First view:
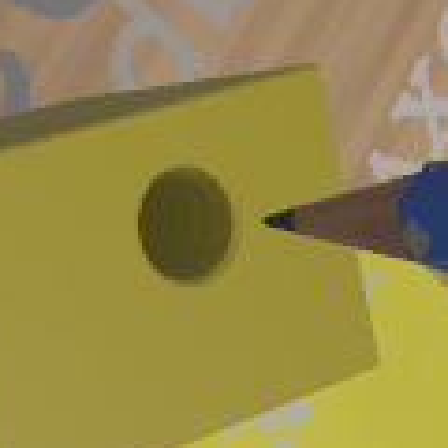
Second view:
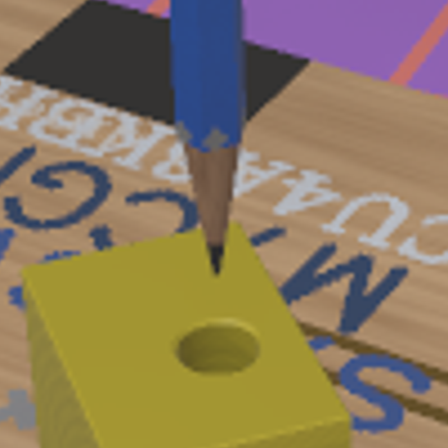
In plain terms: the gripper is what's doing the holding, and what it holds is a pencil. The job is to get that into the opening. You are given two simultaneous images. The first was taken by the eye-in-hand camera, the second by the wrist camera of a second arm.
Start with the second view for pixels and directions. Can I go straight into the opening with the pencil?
Yes. It's lined up and straight, so push it straight in.
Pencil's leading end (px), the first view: (267, 220)
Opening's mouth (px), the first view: (190, 223)
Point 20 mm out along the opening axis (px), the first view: (337, 221)
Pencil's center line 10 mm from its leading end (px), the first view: (347, 219)
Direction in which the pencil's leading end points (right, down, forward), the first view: [-0.52, -0.01, 0.86]
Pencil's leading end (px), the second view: (216, 273)
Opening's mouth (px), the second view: (218, 345)
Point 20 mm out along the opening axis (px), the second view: (213, 211)
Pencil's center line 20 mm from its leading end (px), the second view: (211, 131)
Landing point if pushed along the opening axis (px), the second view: (219, 345)
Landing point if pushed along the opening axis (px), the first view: (190, 222)
